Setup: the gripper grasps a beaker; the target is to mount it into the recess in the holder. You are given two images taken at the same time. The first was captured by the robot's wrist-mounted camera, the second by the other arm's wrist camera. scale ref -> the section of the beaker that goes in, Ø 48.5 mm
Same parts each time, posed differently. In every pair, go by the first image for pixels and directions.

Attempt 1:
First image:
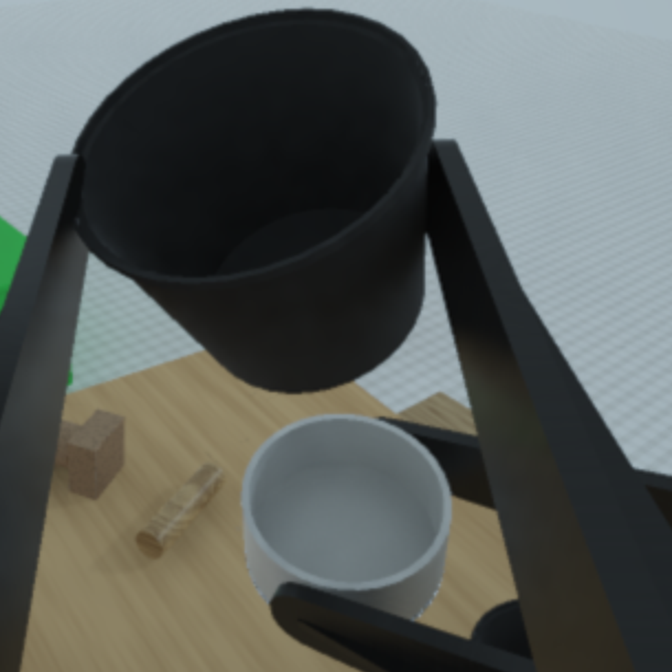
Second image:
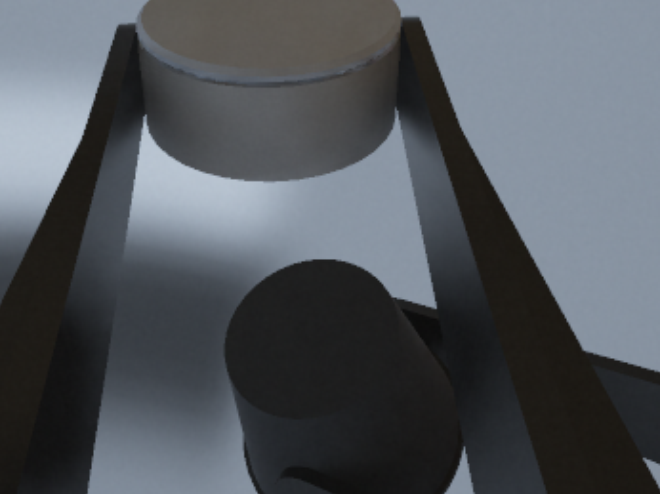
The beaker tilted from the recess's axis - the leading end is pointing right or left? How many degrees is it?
14.3 deg right
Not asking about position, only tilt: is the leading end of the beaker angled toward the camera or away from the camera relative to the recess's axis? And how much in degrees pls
11.4 deg away
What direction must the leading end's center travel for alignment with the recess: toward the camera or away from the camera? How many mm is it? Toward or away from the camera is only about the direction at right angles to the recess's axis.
6 mm away
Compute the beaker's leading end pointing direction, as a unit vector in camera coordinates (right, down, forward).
[0.32, 0.67, 0.67]

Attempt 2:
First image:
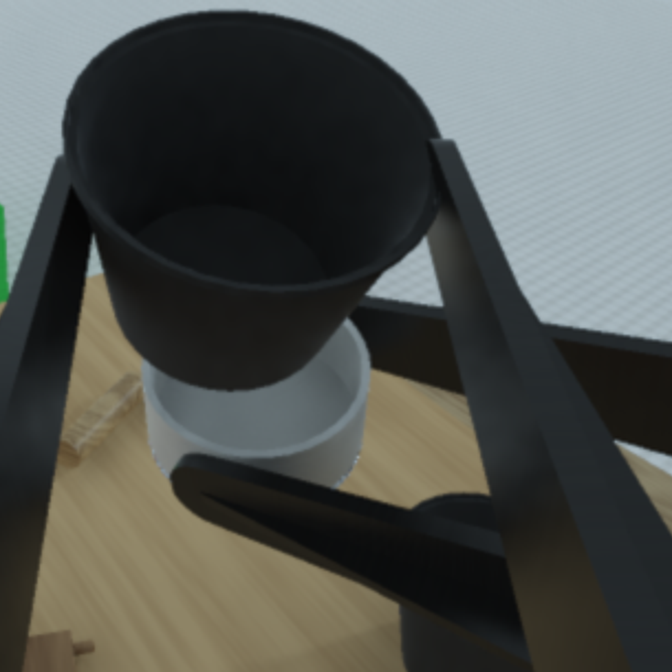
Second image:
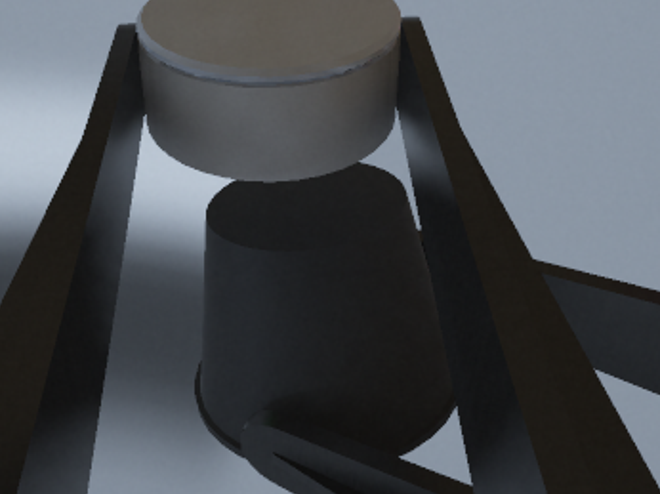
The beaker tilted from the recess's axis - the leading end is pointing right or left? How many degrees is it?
8.1 deg left
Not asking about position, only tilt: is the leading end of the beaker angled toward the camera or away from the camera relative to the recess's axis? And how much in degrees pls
10.6 deg away
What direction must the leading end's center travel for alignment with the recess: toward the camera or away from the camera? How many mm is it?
5 mm away
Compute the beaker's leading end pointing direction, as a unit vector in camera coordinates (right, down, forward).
[-0.12, 0.65, 0.75]

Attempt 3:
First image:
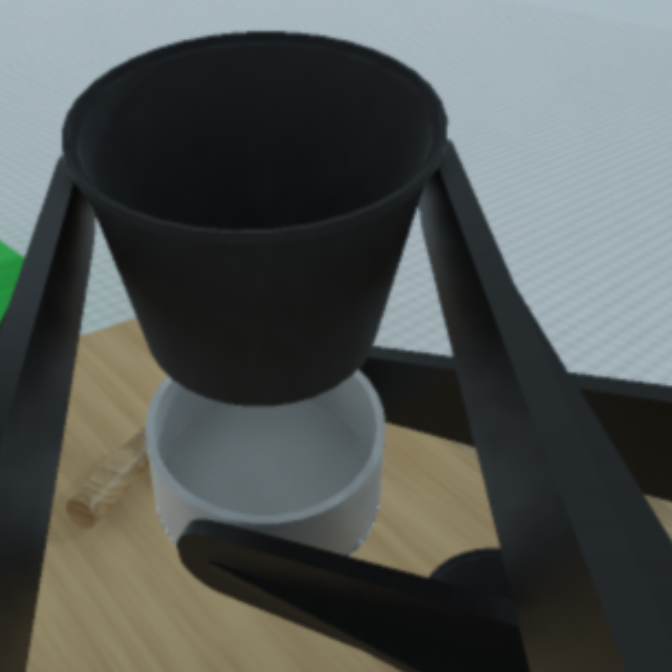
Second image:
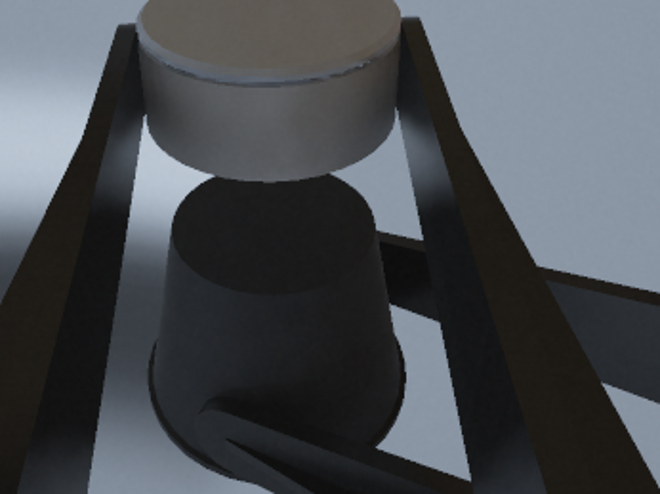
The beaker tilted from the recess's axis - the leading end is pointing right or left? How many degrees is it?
0.0 deg
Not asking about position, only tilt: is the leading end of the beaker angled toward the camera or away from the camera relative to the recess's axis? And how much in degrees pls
0.0 deg
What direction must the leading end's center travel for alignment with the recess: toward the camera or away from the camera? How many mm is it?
0 mm
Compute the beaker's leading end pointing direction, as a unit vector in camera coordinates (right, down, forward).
[0.06, 0.81, 0.58]

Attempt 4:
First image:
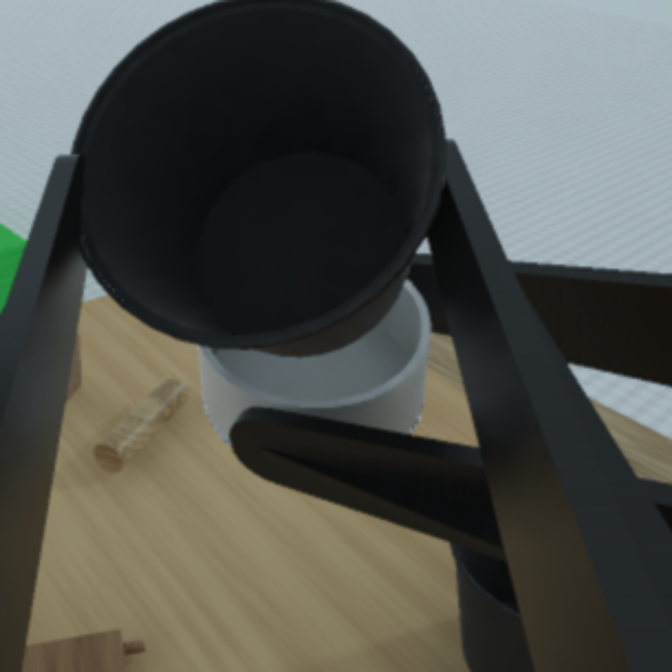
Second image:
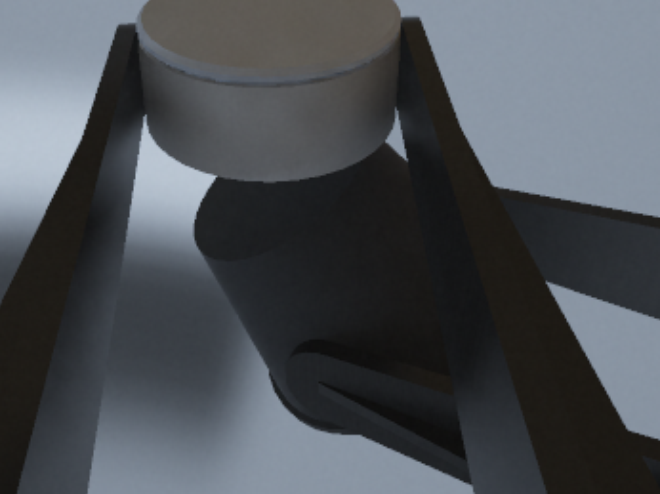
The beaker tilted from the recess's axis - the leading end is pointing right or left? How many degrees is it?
10.6 deg right
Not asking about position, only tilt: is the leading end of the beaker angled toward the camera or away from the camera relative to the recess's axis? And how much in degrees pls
30.9 deg away
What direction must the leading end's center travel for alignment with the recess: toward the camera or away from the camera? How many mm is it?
0 mm
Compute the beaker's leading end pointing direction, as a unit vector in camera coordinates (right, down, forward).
[0.27, 0.39, 0.88]

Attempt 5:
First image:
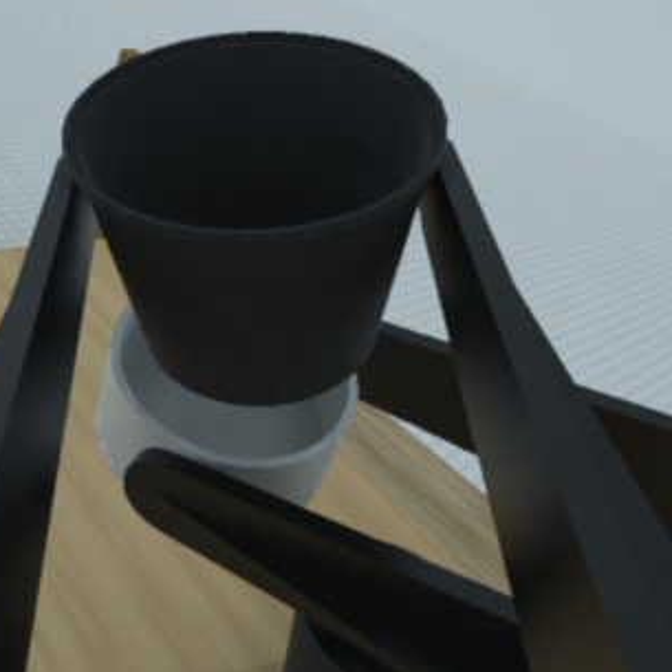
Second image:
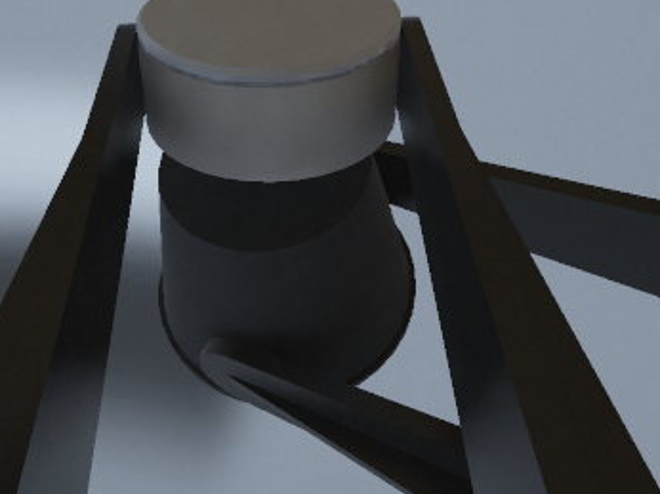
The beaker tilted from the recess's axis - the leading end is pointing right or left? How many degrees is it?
15.2 deg right
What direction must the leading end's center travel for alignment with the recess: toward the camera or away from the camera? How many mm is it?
1 mm toward
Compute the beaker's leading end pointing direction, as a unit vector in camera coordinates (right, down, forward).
[0.06, 0.81, 0.58]

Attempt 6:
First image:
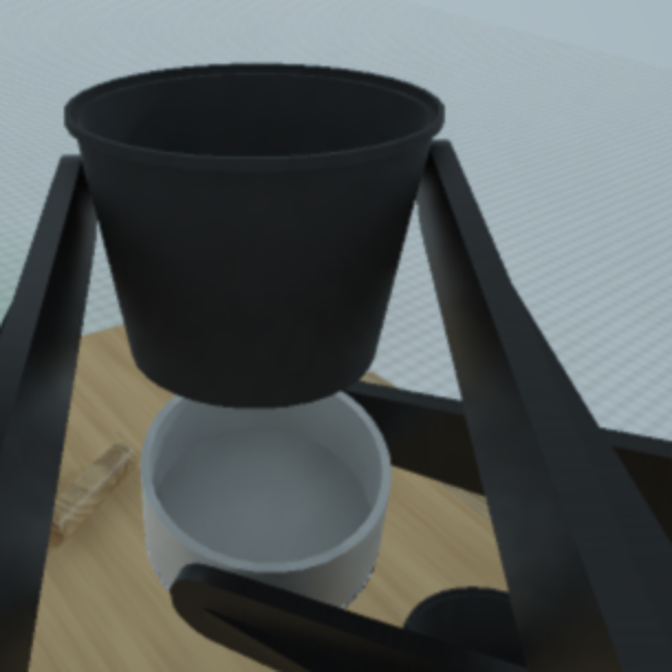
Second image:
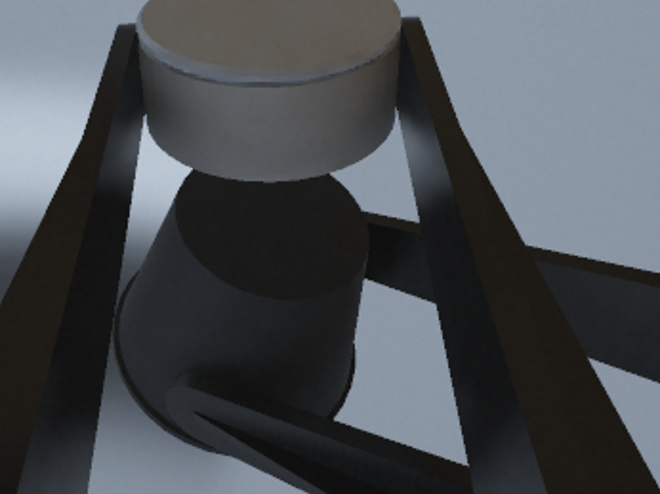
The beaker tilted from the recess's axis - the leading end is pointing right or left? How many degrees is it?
2.3 deg right
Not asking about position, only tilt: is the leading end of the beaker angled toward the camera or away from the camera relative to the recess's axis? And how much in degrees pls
15.4 deg toward
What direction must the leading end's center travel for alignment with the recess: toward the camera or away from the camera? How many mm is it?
1 mm toward
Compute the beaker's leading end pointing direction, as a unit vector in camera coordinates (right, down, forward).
[0.01, 0.94, 0.34]
